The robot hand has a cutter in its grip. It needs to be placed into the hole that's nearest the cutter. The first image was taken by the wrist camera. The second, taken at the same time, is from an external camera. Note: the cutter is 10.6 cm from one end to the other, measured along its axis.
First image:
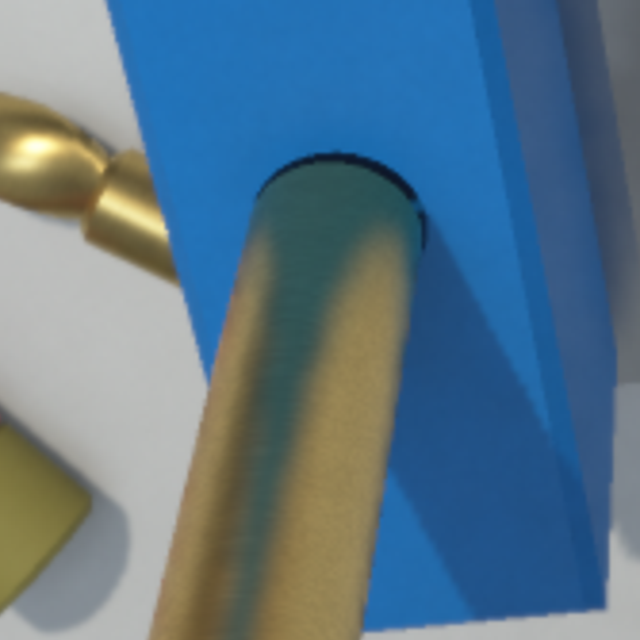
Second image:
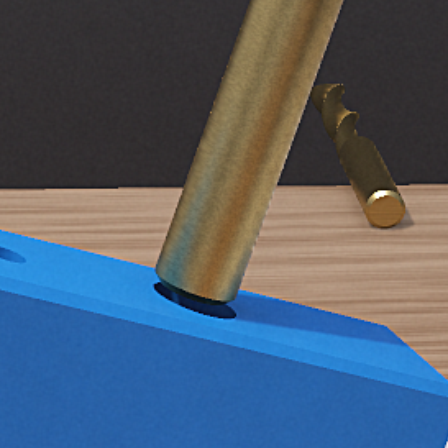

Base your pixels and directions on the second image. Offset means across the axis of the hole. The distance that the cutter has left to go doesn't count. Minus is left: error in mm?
-0.7 mm
